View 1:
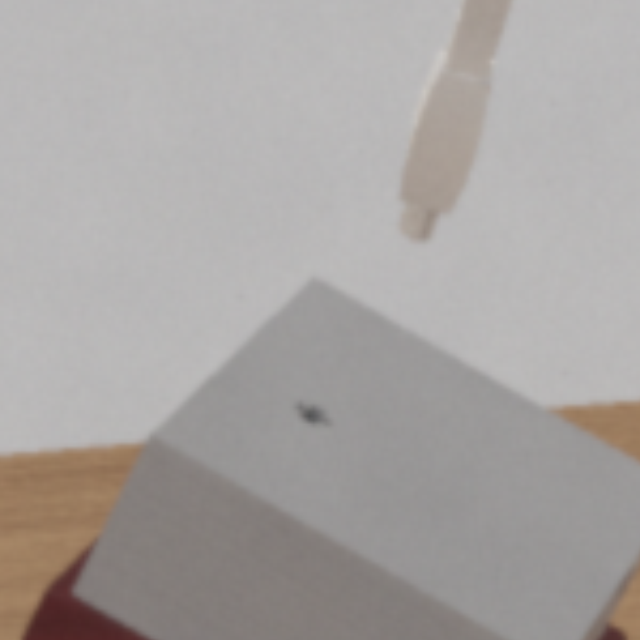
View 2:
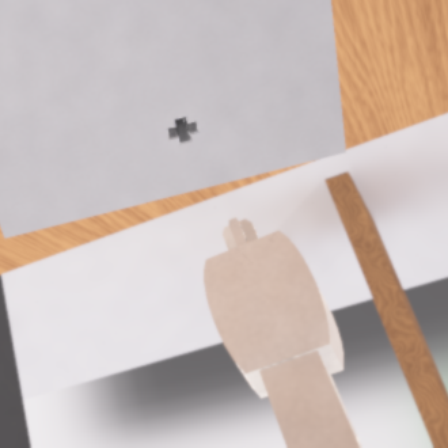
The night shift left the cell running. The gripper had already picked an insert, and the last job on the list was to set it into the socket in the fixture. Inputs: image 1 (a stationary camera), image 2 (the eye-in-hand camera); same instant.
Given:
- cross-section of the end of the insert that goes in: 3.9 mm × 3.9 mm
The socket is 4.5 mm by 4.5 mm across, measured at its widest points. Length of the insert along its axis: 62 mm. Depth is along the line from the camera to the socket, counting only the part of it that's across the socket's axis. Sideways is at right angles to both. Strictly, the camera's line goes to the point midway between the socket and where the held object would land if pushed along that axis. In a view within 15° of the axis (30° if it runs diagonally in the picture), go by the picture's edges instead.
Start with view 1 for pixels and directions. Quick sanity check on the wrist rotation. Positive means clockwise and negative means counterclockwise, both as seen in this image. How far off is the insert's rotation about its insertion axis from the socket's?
-13°

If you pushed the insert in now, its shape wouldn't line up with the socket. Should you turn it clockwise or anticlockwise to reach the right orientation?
Turn it clockwise.

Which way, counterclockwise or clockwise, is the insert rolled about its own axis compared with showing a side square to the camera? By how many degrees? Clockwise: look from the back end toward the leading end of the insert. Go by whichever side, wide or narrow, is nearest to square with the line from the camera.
Unclear from this view: probably between 36° clockwise and 21° counterclockwise. I'd look again from closer, or from another side.

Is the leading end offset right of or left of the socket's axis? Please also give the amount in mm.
1 mm right

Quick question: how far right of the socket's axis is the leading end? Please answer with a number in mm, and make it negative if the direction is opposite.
1

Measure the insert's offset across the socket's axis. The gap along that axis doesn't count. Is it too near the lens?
Yes

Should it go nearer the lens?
No

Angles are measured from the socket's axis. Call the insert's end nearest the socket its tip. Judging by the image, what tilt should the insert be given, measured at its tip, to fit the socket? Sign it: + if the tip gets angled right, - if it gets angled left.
-9°

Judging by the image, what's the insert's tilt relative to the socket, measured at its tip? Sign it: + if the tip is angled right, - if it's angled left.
9°

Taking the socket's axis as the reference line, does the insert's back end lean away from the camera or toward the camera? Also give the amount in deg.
1° away

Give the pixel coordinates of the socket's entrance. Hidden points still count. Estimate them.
x=314, y=414

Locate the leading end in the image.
x=413, y=237

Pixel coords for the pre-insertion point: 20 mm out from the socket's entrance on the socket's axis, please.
x=387, y=272

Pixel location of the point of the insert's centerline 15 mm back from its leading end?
x=450, y=117

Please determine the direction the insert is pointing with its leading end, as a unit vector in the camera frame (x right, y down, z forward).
[-0.31, 0.89, 0.33]

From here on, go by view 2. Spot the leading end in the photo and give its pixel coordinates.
x=235, y=225

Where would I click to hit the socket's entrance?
x=183, y=130

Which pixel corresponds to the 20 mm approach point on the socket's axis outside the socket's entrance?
x=215, y=206

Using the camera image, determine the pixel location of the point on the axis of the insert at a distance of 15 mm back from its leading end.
x=274, y=321

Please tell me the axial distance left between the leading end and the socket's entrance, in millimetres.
26

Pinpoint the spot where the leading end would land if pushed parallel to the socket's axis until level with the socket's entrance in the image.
x=190, y=122

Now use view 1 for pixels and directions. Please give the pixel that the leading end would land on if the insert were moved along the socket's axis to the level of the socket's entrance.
x=318, y=422
